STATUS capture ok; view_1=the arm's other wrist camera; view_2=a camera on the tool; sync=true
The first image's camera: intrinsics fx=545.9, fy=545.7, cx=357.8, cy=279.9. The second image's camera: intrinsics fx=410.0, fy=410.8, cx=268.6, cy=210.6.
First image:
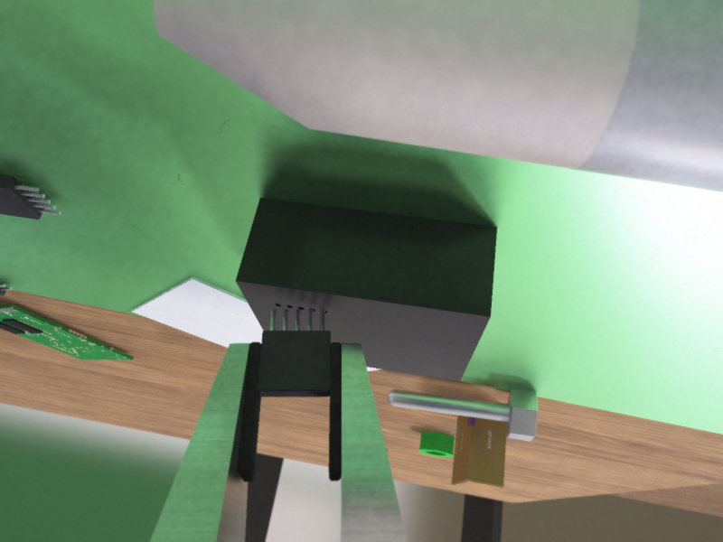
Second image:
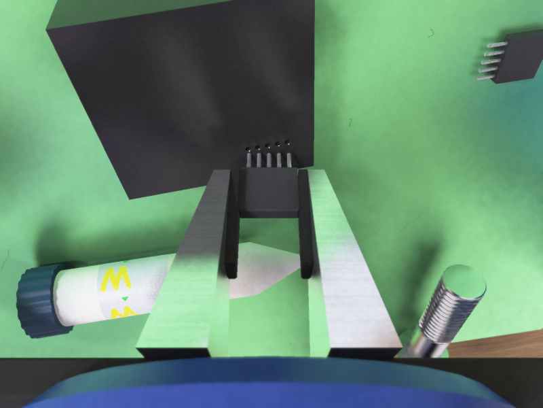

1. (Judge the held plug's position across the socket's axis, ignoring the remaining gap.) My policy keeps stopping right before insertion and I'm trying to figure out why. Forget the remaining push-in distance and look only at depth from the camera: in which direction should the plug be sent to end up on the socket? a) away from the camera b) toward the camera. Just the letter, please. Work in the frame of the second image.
b

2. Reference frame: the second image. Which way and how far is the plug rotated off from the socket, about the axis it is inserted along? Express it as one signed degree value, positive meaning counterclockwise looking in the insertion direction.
-4°

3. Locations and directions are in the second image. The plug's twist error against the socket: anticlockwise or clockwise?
The twist error is clockwise.

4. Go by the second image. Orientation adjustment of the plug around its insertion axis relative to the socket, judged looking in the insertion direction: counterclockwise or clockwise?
counterclockwise

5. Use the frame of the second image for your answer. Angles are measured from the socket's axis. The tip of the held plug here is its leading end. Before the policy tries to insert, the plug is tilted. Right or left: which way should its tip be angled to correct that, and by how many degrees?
Left, 12 degrees

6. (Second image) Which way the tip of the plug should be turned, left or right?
It should be turned to the left.

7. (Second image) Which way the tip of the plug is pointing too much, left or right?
It points too much to the right.

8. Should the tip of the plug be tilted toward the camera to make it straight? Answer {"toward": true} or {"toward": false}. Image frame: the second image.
{"toward": false}

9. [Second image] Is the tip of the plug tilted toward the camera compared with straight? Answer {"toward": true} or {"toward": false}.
{"toward": true}
